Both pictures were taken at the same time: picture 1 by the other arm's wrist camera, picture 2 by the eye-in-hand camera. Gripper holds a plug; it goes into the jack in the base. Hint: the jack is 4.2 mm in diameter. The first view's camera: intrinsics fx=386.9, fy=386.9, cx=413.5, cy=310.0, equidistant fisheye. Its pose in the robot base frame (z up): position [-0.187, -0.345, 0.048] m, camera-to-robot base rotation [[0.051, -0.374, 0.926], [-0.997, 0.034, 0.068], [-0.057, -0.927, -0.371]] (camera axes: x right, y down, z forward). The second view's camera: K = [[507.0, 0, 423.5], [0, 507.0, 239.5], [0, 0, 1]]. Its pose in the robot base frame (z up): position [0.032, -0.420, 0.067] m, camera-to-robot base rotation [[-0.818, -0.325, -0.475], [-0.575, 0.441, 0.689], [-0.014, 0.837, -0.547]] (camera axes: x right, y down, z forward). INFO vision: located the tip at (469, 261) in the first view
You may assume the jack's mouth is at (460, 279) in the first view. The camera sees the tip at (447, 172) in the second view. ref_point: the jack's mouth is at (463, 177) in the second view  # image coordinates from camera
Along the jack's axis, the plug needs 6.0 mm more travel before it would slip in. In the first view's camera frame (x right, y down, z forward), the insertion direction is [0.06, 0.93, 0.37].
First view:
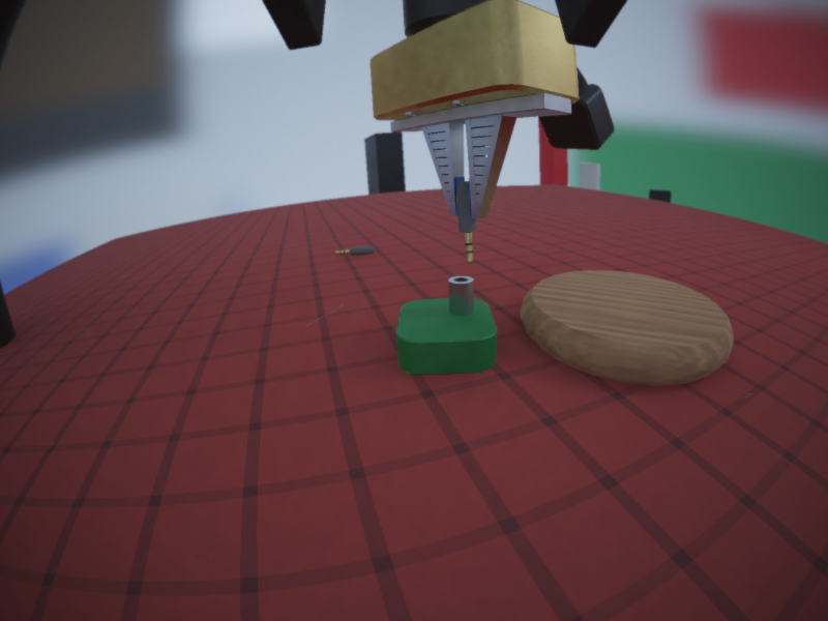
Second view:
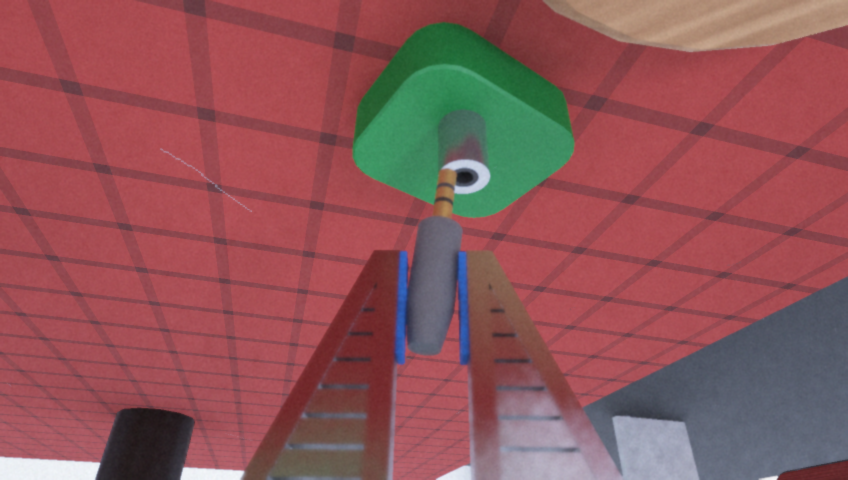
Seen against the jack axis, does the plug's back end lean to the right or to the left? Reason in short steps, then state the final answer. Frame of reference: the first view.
Tip at (469, 261)
30 mm back along its center line: (465, 196)
If it were straight, that would be at (468, 196)
The difference has a component of 3.3 px to the left
At about 2.24 px/mm, that's 3.3 / 2.24 = 1.5 mm
Its back end leans asin(1.5 / 30) = 3° that way, so its tip points to the right
=> Left

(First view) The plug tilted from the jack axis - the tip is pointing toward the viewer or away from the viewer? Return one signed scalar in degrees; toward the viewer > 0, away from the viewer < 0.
6

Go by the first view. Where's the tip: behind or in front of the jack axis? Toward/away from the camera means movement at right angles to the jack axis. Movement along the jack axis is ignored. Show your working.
The first view: tip at (469, 261), jack at (460, 279)
The second view: tip at (447, 172), jack at (463, 177)
Let g be the gap along the axis, d the offset away from the first view's camera, and s the offset to the right in the first view
s ≈ 4.2 mm
In the first view it looks 8.3 mm out along the axis: 0.95 g + 0.3 d = 8.3
In the second view it looks -3.1 mm across the axis (right is positive): -0.72 d + 0.7 s = -3.1
Solving: g = 6.1 mm, d = 8.4 mm
=> Behind
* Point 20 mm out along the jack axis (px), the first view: (459, 235)
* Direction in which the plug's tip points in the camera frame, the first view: [0.09, 0.96, 0.27]
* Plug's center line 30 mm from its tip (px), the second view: (429, 308)
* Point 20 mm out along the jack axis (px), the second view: (466, 256)
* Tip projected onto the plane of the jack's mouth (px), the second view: (447, 149)
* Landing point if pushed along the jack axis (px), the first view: (470, 274)

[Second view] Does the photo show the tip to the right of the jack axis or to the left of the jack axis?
Left
